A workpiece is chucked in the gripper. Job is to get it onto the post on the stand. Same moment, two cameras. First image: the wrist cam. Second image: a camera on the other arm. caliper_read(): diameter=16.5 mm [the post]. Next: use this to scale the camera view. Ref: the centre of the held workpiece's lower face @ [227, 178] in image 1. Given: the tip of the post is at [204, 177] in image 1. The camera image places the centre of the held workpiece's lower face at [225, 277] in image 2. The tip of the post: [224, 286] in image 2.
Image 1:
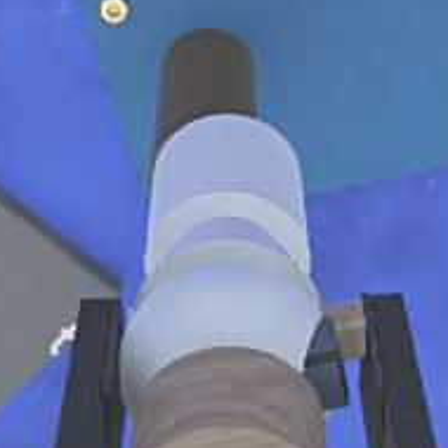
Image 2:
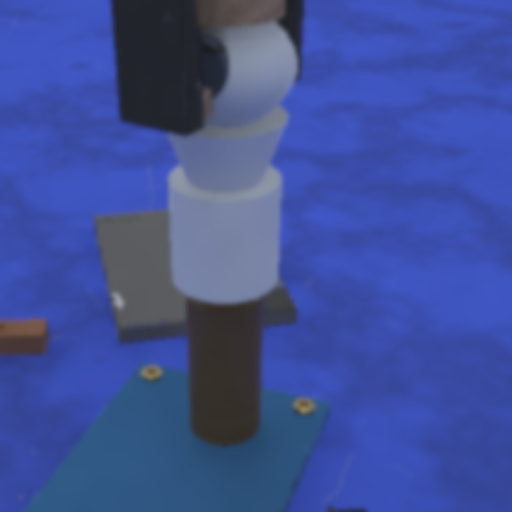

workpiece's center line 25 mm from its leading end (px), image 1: [227, 282]
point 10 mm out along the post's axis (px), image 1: [203, 213]
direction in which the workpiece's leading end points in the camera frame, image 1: [0.00, -0.34, 0.94]
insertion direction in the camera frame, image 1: [0.00, -0.34, 0.94]
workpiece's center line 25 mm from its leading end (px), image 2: [224, 157]
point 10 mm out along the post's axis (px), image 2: [224, 242]
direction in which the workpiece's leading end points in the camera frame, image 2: [0.00, 0.81, 0.59]
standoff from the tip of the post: 4.4 mm
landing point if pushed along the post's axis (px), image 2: [225, 296]
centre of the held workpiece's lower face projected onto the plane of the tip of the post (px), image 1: [227, 163]
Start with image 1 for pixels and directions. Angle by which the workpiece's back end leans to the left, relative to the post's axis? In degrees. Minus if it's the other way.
-0.1
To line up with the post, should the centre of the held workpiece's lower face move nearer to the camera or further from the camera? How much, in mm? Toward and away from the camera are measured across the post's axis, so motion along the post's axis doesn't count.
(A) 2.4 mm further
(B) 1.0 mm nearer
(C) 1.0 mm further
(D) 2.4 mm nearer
A
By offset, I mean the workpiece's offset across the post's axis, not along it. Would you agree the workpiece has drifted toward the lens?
Yes
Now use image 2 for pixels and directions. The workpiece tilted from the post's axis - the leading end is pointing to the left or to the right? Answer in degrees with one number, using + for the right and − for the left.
0.0
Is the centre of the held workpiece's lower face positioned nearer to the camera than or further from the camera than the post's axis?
nearer
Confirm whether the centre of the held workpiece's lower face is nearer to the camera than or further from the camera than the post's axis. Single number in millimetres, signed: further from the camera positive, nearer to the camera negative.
-4.0
